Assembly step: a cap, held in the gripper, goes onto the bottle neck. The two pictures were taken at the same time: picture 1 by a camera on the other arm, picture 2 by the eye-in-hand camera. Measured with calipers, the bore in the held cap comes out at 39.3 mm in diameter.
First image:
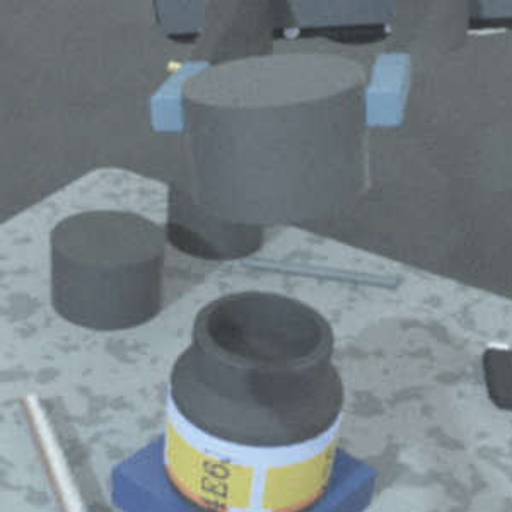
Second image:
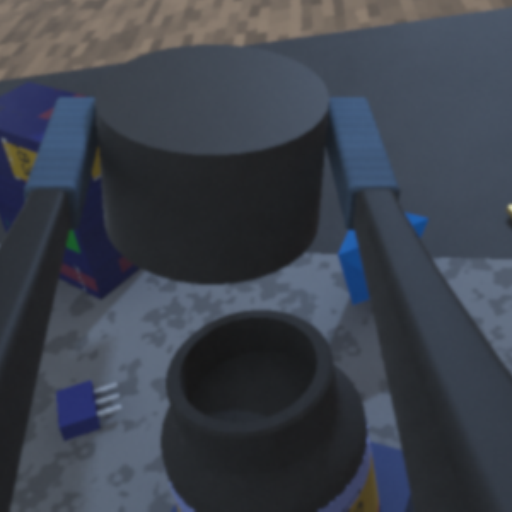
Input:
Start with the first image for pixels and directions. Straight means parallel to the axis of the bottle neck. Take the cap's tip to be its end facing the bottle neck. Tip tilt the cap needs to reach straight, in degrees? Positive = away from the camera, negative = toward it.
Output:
+4°
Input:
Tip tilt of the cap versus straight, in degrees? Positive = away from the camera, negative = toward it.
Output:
-4°
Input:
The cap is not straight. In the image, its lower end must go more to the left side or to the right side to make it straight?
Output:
left
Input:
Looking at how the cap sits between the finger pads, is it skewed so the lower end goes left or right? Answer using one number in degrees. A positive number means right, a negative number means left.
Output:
0
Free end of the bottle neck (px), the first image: (264, 327)
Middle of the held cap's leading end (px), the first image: (280, 190)
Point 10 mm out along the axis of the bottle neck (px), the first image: (267, 296)
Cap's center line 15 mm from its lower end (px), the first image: (276, 130)
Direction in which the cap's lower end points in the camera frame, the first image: [0.10, 0.87, 0.49]
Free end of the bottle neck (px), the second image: (247, 365)
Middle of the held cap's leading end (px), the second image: (212, 213)
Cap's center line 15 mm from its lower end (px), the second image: (212, 150)
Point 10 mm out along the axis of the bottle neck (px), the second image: (239, 331)
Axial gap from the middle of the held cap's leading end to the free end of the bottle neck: 40.9 mm
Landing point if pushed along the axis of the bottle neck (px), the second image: (247, 364)
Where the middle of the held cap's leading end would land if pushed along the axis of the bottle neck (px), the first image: (263, 328)
